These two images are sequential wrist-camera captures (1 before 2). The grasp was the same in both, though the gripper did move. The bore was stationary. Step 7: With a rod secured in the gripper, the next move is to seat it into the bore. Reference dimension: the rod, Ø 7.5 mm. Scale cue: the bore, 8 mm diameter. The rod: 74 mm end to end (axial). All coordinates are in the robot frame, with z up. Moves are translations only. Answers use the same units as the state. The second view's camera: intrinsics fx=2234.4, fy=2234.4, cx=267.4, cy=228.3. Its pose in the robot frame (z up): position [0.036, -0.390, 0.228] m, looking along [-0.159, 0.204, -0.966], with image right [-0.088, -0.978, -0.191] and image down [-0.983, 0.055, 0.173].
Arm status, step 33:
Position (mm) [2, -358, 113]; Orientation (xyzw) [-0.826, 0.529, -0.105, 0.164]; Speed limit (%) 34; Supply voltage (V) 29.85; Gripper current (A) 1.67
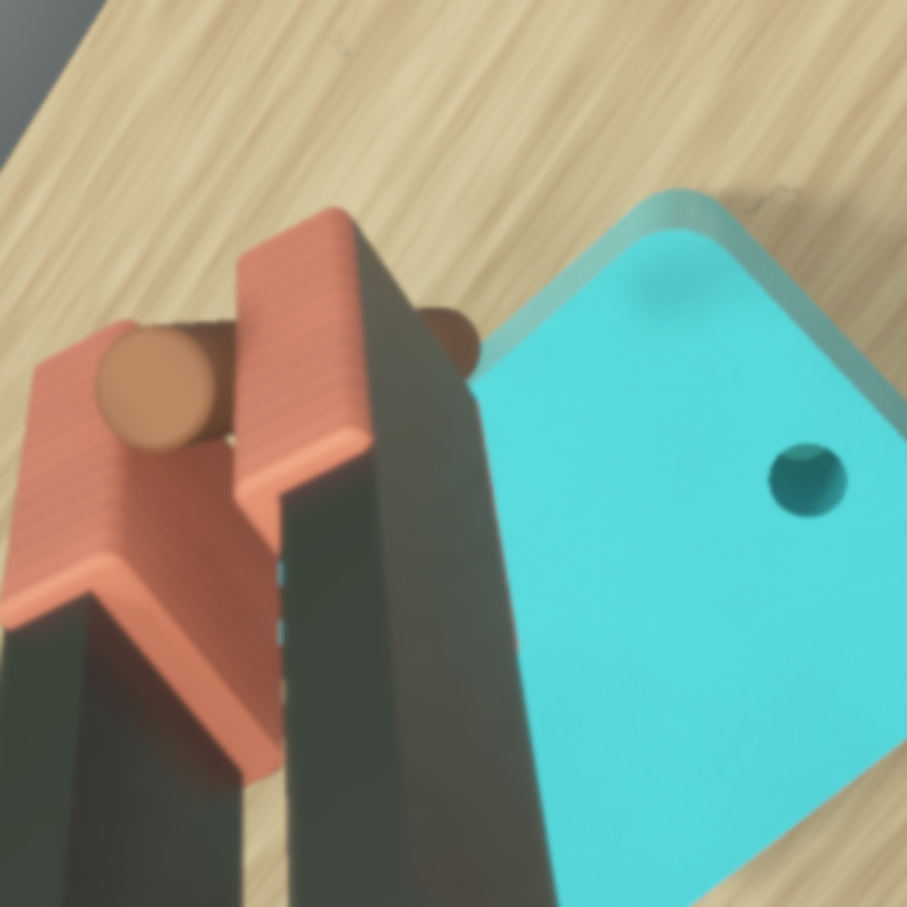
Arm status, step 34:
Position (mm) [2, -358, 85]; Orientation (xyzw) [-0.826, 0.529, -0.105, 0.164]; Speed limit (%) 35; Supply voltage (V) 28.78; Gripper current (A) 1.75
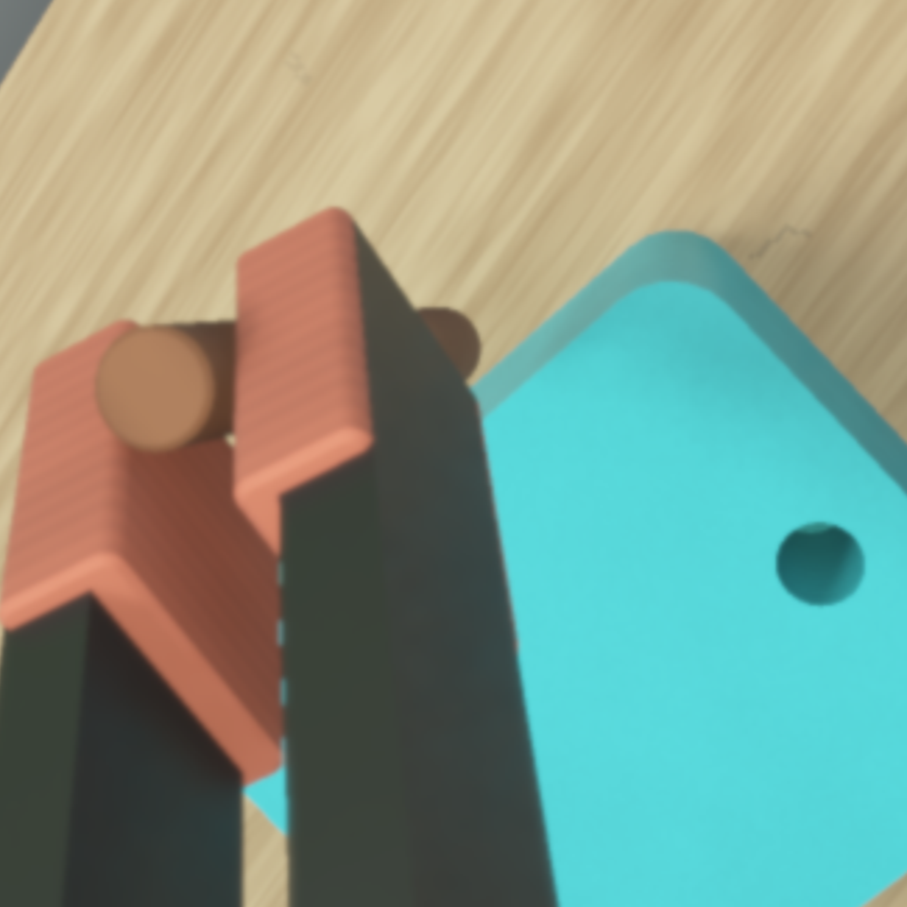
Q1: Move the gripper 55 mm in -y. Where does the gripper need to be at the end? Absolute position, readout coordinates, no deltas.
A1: [2, -413, 85]
